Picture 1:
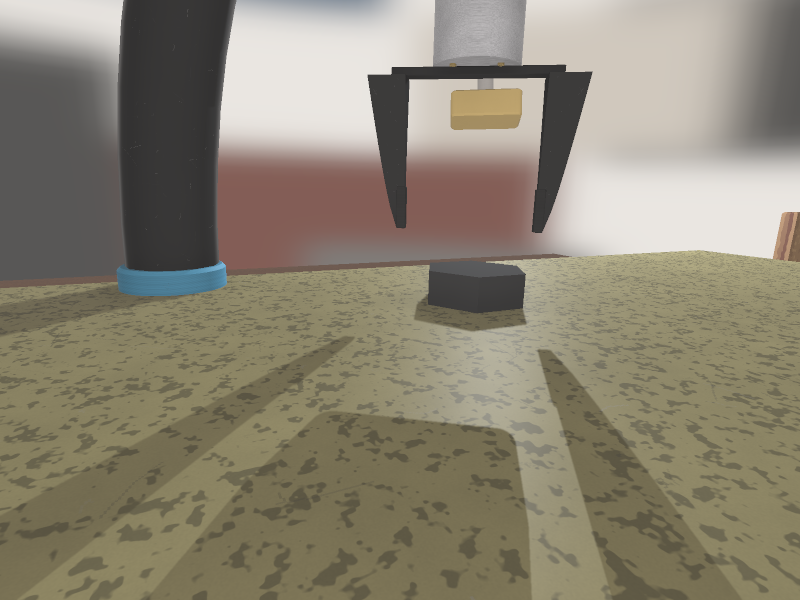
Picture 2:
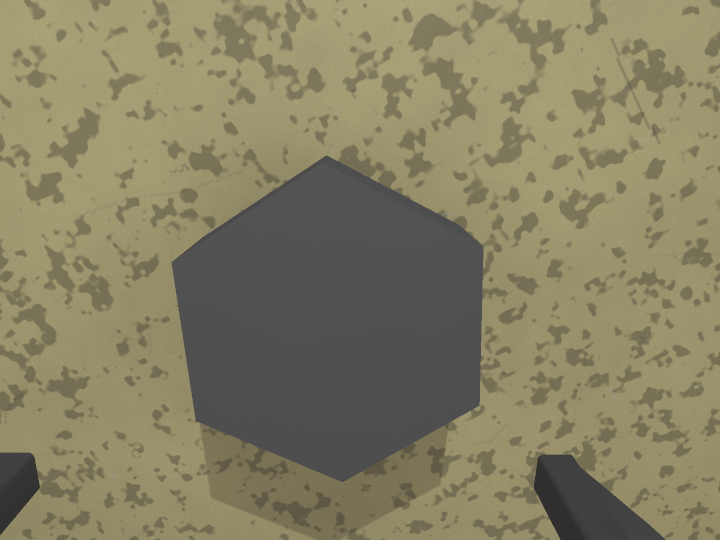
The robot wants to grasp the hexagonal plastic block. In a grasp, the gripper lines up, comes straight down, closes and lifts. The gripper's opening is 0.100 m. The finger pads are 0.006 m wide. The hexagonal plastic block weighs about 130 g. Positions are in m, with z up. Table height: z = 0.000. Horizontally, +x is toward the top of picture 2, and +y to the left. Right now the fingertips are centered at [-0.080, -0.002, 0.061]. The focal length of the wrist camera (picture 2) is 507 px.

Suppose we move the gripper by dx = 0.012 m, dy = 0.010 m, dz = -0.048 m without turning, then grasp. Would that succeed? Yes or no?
No
